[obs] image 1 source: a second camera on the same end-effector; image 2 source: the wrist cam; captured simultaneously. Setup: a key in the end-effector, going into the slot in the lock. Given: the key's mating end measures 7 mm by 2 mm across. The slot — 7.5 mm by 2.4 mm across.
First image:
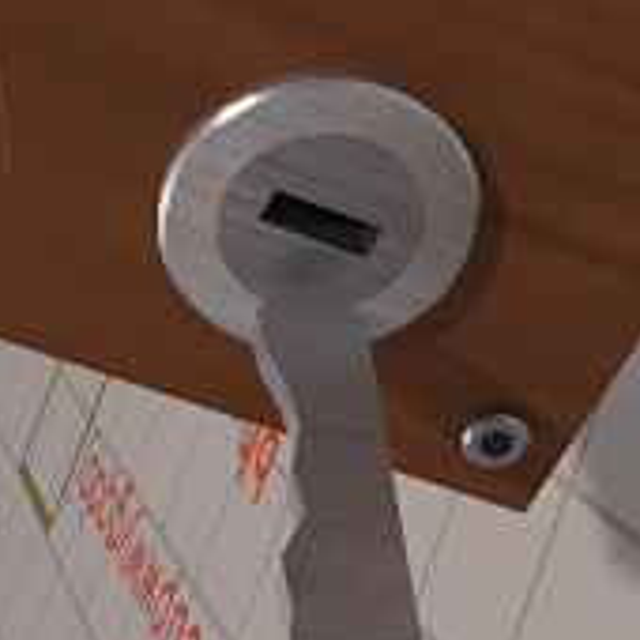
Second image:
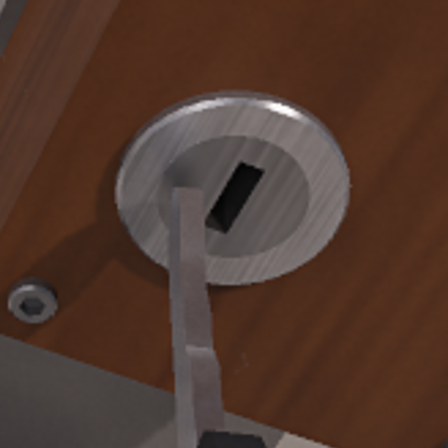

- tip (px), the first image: (301, 299)
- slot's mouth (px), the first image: (321, 224)
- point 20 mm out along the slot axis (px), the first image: (367, 442)
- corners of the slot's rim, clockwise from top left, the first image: (275, 188), (383, 228), (366, 258), (257, 219)
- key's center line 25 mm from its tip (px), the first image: (340, 604)
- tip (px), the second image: (183, 198)
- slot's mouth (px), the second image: (233, 197)
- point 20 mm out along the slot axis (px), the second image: (254, 369)
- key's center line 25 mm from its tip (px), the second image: (200, 418)
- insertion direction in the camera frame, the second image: [0.03, -0.44, 0.90]
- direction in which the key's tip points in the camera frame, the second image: [0.03, -0.41, 0.91]
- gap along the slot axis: 1.7 mm
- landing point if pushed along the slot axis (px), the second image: (182, 186)
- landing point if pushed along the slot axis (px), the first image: (298, 283)
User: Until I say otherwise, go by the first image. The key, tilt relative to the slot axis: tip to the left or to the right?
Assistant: right
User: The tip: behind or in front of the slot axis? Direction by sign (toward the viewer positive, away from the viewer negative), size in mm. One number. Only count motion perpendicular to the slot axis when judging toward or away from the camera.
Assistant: -4.0
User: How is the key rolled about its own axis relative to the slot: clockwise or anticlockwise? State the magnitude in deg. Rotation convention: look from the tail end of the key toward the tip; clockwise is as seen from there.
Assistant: anticlockwise, 17.0°
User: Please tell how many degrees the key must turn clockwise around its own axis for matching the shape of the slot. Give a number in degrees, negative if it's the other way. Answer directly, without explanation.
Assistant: 17.0
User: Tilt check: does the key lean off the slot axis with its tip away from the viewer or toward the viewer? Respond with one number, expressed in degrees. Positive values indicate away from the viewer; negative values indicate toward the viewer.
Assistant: 0.4
